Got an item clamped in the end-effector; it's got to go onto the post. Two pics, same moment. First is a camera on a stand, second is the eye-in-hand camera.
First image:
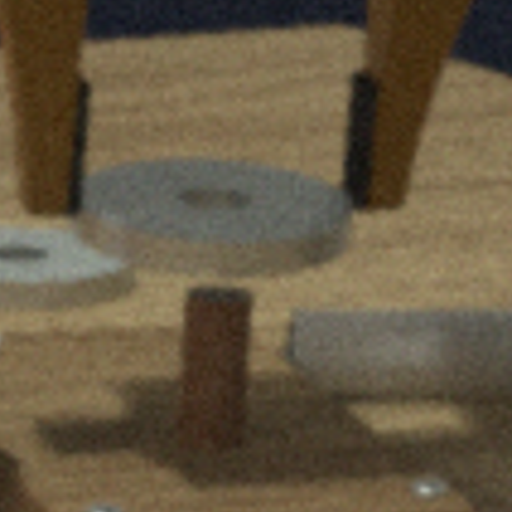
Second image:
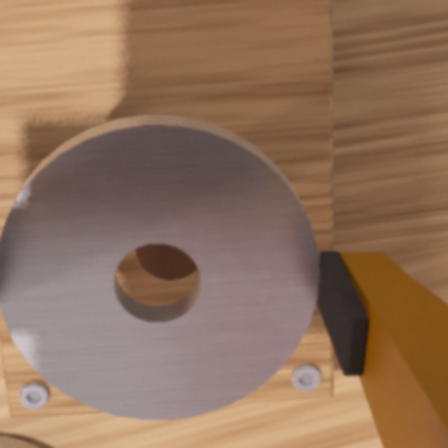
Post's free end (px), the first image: [219, 293]
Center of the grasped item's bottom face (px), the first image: [211, 232]
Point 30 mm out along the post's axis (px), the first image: [232, 101]
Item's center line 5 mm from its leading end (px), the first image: [214, 201]
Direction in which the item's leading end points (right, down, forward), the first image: [-0.10, 0.99, 0.07]
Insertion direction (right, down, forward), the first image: [-0.07, 1.00, 0.00]
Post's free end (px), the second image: [170, 247]
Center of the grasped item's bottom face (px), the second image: [157, 268]
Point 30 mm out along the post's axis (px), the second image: [173, 323]
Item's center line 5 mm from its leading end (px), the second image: [157, 282]
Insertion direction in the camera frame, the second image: [0.00, -0.35, 0.94]
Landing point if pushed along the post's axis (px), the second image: [157, 247]
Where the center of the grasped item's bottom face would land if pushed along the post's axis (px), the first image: [207, 294]
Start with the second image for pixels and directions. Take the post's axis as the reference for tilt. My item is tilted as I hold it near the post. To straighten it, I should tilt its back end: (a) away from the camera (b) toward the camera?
b
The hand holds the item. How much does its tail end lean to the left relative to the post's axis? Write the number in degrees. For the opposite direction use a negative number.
0
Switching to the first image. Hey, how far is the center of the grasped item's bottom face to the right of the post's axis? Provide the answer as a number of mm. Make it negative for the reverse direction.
-1.9
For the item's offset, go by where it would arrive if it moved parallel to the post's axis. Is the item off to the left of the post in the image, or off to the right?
It's off to the left.
